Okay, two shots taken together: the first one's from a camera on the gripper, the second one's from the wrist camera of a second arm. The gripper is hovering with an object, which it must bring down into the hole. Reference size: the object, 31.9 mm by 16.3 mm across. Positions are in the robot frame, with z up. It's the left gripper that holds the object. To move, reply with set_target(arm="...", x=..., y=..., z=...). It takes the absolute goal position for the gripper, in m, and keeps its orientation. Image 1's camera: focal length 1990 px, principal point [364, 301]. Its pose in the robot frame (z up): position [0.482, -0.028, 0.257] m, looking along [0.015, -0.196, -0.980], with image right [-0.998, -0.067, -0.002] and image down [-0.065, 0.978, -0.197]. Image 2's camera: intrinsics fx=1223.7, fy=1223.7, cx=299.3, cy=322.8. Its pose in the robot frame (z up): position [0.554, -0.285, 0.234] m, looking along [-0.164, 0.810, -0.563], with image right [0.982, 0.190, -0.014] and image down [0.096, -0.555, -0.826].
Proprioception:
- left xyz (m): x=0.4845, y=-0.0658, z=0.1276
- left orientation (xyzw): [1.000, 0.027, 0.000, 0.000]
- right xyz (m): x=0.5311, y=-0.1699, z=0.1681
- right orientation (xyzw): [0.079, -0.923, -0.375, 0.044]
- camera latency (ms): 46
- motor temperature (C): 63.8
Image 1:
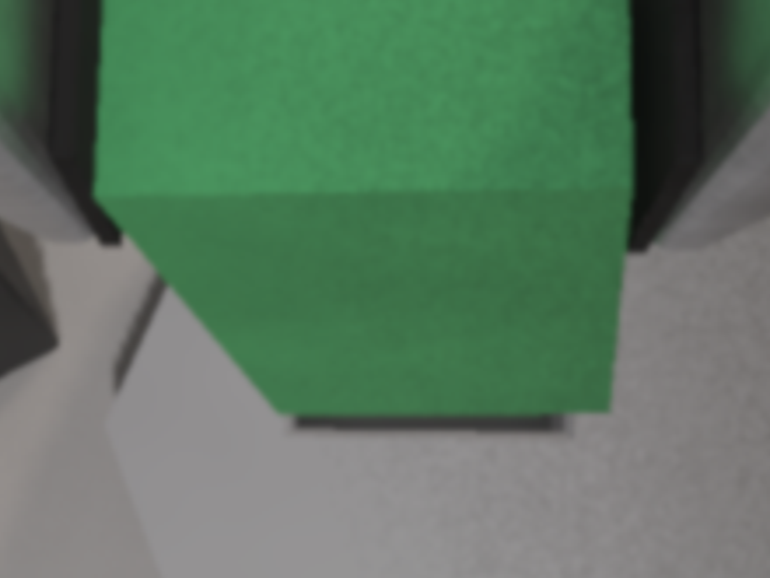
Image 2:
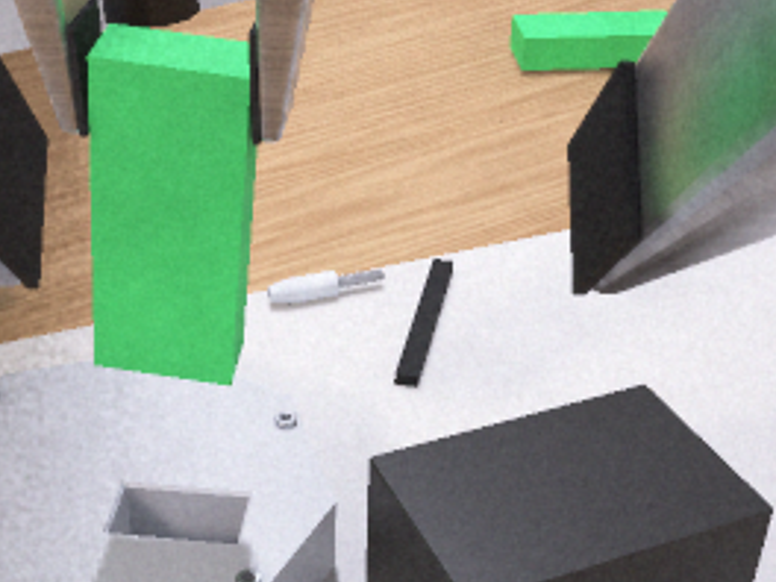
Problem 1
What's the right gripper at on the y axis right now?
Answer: -0.1699
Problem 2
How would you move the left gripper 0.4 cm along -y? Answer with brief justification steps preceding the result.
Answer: Now at x=0.4845, y=-0.0658, z=0.1276
Move by x=0.0000, y=-0.0040, z=0.0000
x: 0.4845 + 0.0000 = 0.4845
y: -0.0658 - 0.0040 = -0.0698
z: 0.1276 + 0.0000 = 0.1276
=> set_target(arm="left", x=0.4845, y=-0.0698, z=0.1276)
